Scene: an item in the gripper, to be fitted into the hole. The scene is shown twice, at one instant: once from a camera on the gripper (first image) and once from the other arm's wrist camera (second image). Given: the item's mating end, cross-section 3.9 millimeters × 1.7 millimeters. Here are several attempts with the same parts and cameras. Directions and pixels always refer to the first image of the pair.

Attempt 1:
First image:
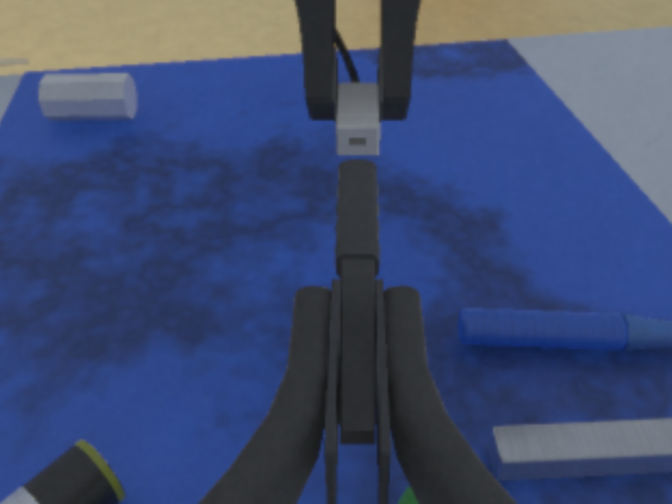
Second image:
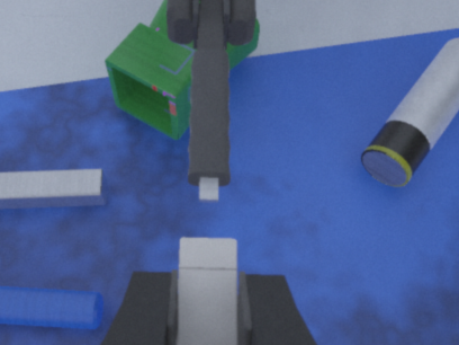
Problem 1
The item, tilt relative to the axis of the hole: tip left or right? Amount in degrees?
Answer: 0 degrees
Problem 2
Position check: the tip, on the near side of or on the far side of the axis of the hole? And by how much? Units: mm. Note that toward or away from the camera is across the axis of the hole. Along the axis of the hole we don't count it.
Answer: 0 mm
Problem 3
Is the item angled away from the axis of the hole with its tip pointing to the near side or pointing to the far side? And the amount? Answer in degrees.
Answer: 0 degrees

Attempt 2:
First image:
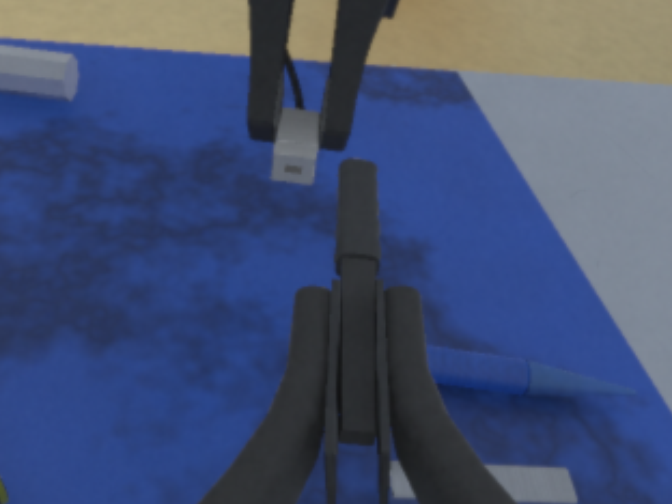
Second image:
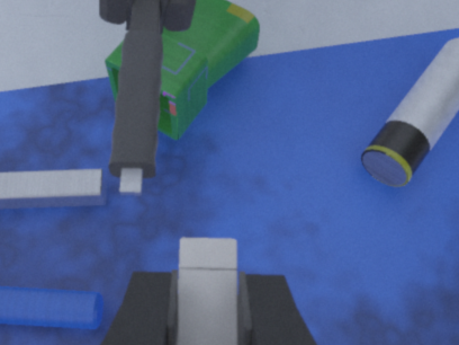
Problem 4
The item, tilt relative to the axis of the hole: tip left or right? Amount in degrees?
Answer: 0 degrees
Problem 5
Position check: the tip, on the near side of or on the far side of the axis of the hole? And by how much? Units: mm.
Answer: 8 mm to the near side
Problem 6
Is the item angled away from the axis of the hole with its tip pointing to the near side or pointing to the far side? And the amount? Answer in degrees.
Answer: 0 degrees

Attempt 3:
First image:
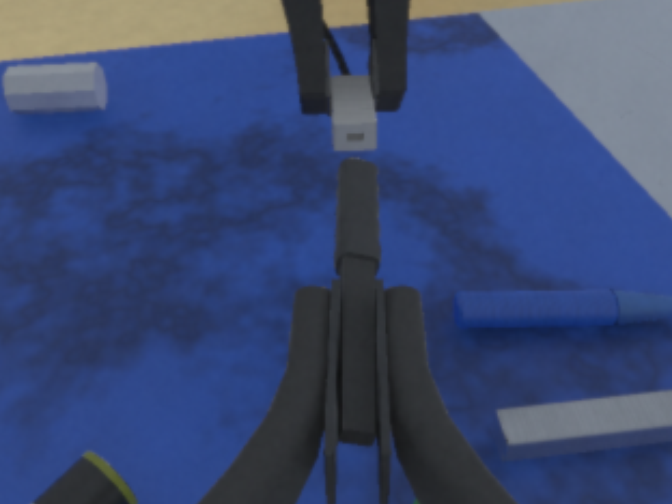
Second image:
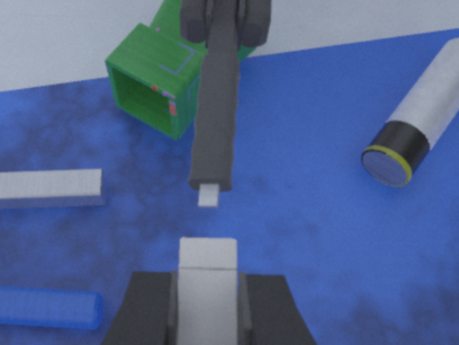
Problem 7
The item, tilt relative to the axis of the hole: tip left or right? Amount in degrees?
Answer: 4 degrees right
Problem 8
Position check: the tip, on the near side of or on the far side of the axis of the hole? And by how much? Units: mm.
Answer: 1 mm to the far side
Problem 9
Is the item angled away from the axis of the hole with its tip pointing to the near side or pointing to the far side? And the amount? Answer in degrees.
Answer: 3 degrees to the far side
